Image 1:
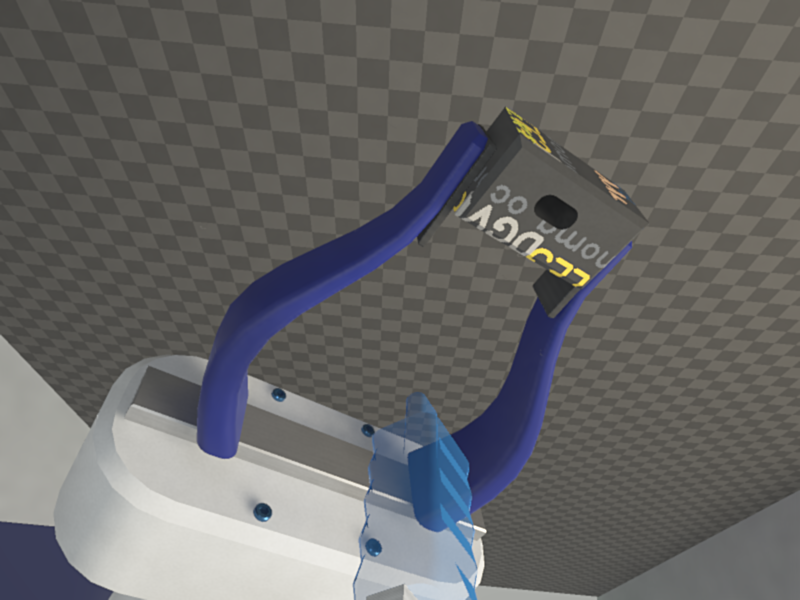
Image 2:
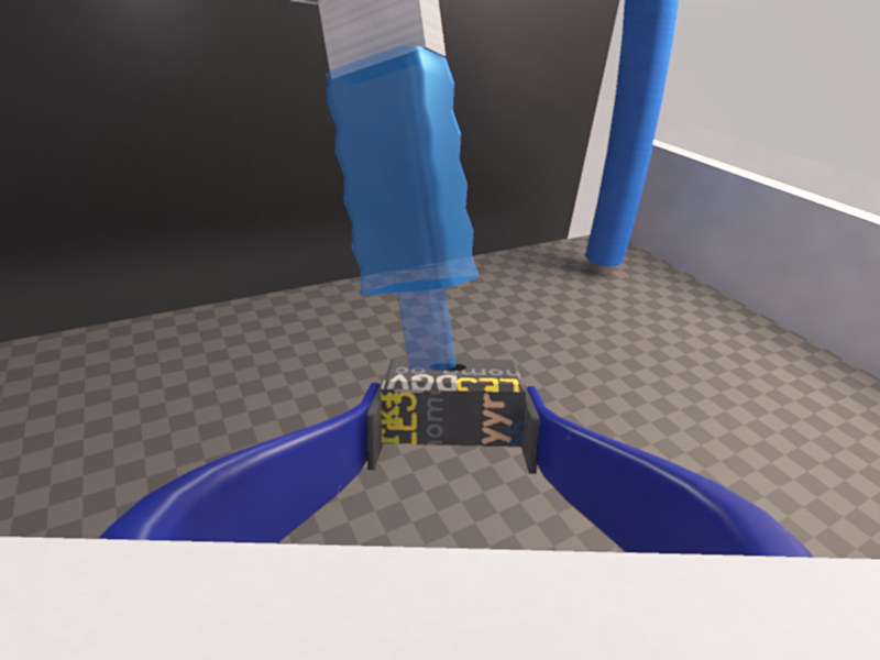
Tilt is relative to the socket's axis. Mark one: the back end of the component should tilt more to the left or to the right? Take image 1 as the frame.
right

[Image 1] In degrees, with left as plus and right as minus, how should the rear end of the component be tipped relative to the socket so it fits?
-2°

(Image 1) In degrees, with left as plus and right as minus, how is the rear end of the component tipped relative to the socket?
+2°

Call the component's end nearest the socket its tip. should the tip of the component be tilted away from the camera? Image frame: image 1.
no

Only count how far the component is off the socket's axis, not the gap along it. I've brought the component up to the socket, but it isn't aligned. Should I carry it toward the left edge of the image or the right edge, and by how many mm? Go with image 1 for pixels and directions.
The right edge, 37.9 mm

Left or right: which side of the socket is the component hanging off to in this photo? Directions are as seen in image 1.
left

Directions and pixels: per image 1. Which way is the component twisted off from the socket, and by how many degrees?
Clockwise, 26°

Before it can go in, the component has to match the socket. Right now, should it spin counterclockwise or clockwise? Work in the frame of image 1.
counterclockwise

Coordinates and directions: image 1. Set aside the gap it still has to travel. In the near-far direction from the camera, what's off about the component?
It's too far from the camera.

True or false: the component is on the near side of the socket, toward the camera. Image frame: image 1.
False
